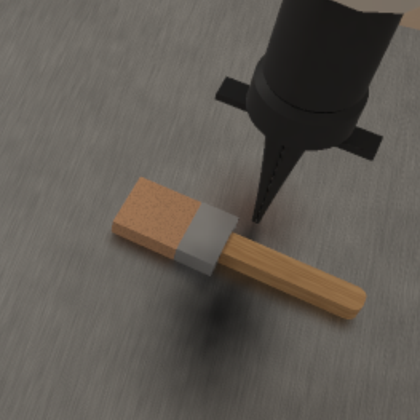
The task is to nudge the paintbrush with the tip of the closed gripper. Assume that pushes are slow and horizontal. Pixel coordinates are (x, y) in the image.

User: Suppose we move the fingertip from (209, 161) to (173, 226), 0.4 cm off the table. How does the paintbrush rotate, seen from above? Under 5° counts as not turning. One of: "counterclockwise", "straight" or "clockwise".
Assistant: counterclockwise

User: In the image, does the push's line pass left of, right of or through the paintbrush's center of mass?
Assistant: Left of it

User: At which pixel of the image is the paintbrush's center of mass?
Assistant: (219, 244)

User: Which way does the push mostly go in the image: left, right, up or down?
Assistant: down
